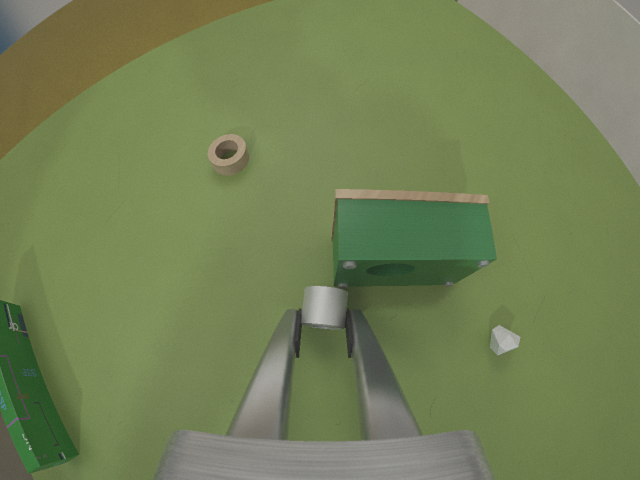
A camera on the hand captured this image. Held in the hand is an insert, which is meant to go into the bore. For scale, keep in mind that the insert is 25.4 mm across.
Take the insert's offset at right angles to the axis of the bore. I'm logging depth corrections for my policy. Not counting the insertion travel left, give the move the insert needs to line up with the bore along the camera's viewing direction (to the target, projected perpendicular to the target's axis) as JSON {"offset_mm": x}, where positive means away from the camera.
{"offset_mm": -23}
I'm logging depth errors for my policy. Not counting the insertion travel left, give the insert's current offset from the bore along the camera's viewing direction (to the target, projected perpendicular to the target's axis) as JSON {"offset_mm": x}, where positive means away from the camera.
{"offset_mm": 23}
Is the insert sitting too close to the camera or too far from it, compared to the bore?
Too far
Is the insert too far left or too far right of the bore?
left
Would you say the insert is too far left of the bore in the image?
Yes
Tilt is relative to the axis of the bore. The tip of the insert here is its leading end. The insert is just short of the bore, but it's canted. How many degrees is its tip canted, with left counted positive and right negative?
-5.8°
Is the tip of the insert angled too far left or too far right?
Too far right
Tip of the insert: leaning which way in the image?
Right
